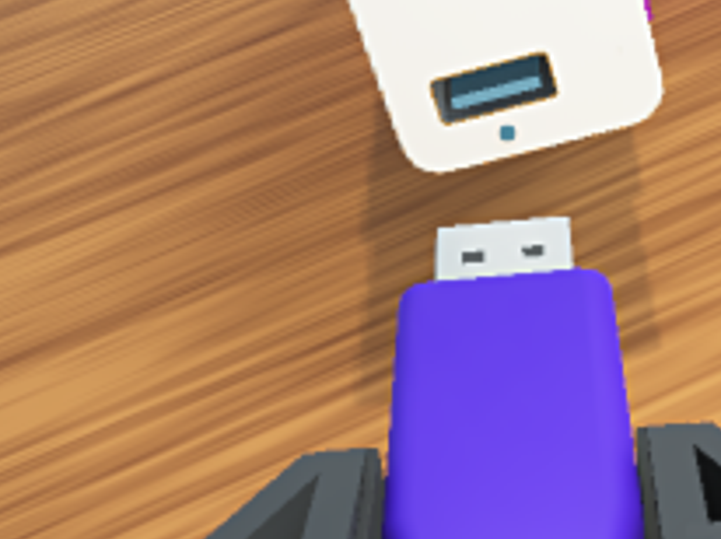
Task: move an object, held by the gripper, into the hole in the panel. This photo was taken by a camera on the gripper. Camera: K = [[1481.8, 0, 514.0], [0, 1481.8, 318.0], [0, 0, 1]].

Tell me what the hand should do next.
Twist the object 9.9° counterclockwise, as seen from its back end. Move the object 1 mm left and 2 mm towards the camera. Then guide it straight in.
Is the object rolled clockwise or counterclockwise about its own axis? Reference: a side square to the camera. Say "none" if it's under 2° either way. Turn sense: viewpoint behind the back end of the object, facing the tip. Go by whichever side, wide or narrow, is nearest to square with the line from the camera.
counterclockwise
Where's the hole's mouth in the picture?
[493, 88]
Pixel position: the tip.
[504, 241]
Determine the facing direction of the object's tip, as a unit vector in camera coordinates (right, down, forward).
[-0.02, -0.57, 0.82]
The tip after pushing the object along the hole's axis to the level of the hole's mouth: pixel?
[500, 106]
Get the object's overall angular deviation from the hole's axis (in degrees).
0.0
